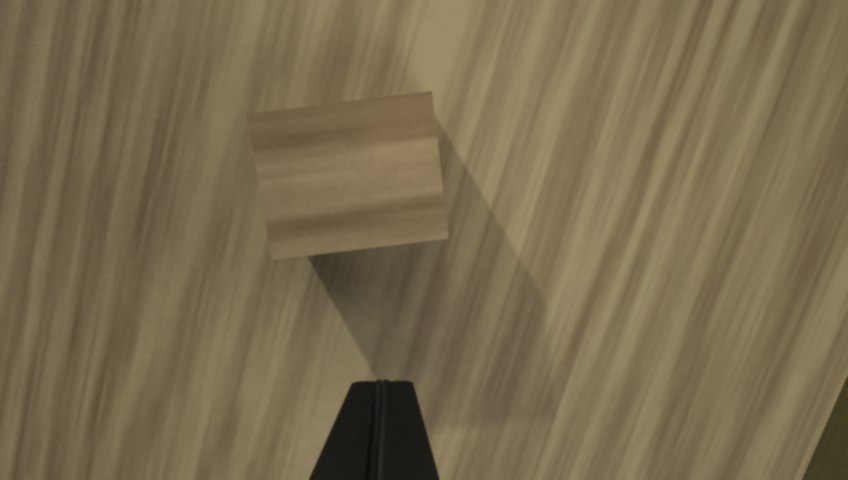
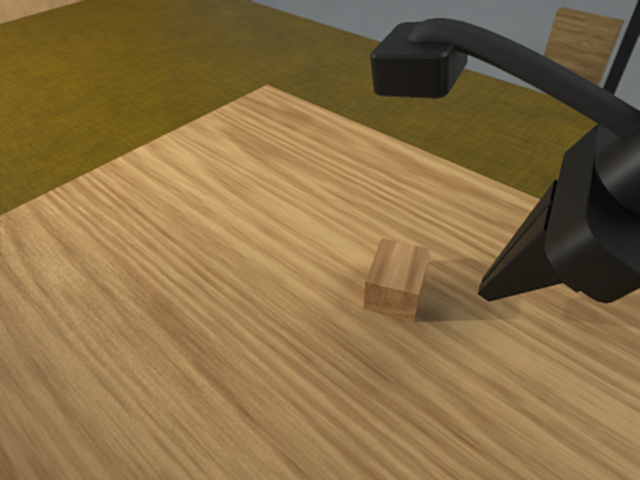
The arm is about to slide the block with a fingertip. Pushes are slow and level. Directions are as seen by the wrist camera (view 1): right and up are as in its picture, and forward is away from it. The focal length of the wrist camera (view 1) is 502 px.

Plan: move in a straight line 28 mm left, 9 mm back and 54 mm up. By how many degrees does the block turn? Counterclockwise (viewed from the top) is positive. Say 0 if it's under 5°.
-33

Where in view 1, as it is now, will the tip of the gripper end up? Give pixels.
(276, 199)

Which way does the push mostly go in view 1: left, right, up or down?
up
